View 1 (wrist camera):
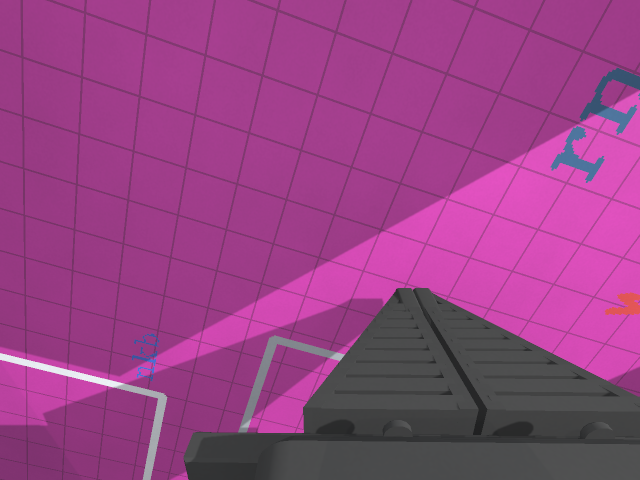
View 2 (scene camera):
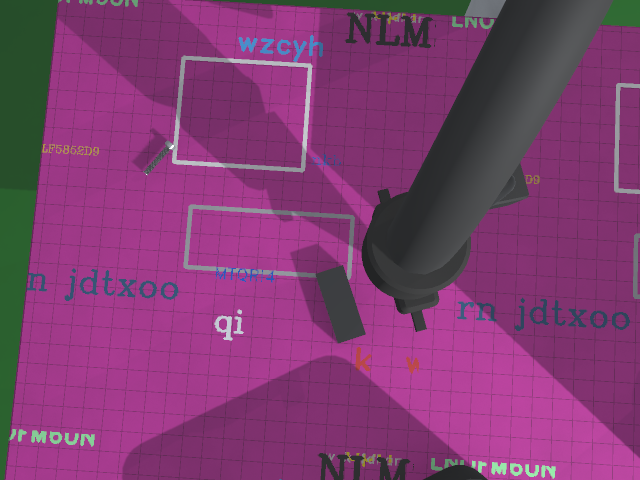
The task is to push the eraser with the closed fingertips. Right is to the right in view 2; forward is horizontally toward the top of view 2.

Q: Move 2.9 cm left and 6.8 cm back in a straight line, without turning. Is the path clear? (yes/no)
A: no
